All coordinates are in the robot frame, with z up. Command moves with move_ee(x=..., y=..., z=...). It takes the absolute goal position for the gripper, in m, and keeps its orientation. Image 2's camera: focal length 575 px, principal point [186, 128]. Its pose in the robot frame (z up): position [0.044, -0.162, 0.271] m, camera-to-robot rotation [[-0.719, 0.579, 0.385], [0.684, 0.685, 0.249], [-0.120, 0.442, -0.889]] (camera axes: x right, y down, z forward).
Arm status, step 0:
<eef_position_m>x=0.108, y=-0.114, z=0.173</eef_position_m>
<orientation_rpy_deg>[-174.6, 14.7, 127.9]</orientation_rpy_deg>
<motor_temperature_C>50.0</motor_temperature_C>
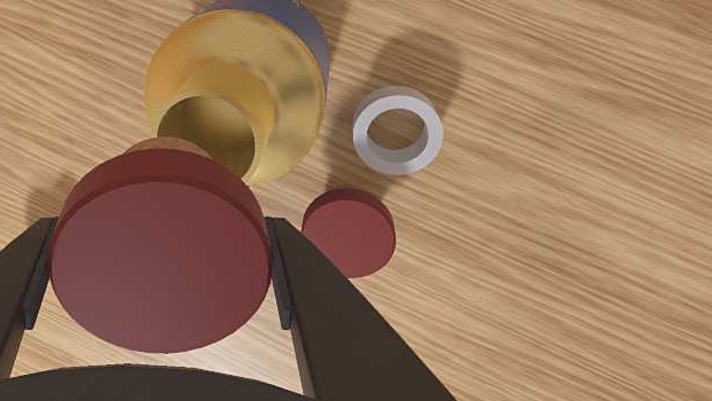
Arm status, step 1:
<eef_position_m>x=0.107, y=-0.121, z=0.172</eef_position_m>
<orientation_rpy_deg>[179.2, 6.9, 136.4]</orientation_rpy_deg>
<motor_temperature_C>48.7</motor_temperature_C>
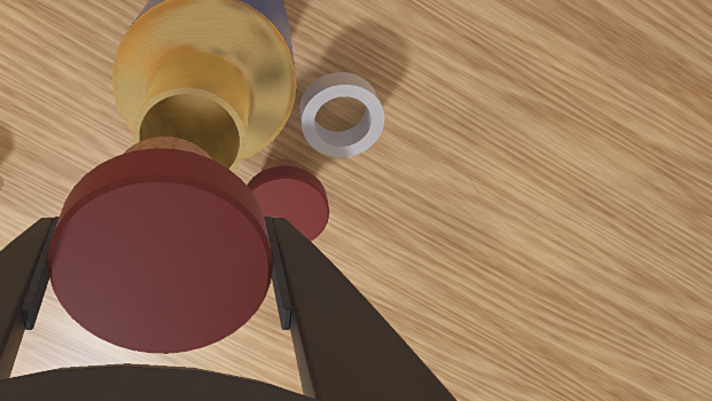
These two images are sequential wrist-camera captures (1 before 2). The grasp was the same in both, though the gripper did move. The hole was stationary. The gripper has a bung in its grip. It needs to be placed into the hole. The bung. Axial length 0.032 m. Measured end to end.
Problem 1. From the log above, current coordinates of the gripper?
x=0.107, y=-0.121, z=0.172
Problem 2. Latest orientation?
[179.2, 6.9, 136.4]
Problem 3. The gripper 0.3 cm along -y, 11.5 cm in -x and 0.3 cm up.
move_ee(x=-0.008, y=-0.124, z=0.175)
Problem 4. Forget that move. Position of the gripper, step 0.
x=0.108, y=-0.114, z=0.173
